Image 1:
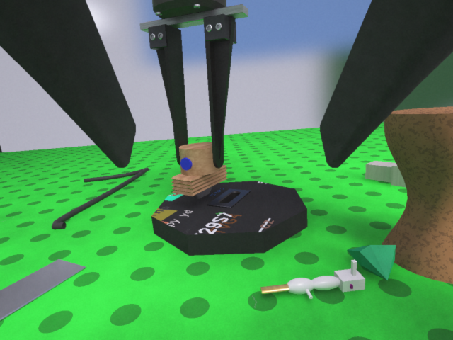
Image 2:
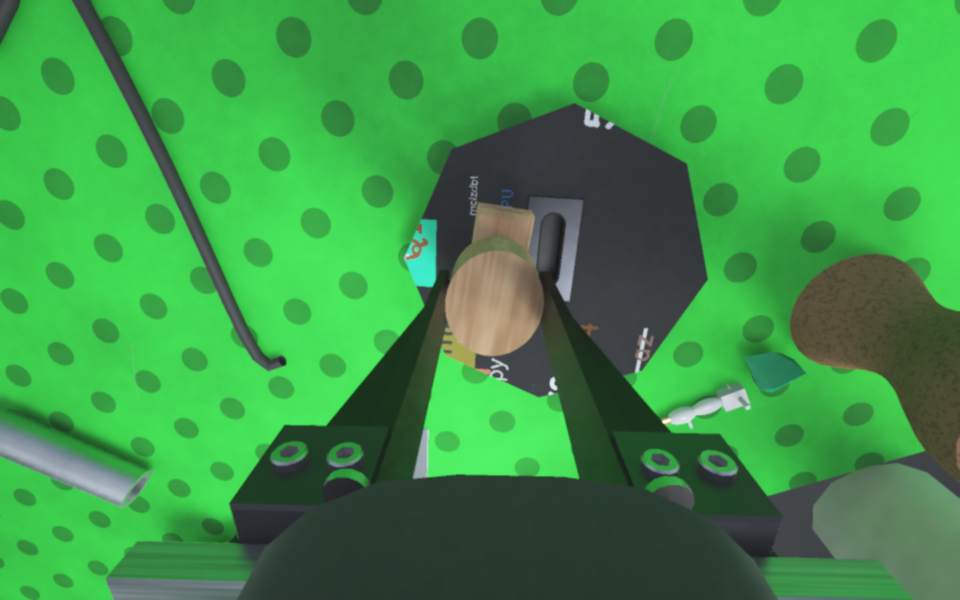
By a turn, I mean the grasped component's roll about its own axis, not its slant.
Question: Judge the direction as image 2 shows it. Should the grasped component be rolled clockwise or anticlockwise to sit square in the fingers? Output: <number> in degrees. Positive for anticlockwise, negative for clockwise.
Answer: 8.3

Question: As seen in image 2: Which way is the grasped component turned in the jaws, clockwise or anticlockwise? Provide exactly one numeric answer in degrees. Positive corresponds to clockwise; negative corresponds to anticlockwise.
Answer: 8.3

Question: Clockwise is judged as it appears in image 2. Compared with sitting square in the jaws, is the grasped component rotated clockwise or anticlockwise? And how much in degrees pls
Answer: clockwise, 8.3°
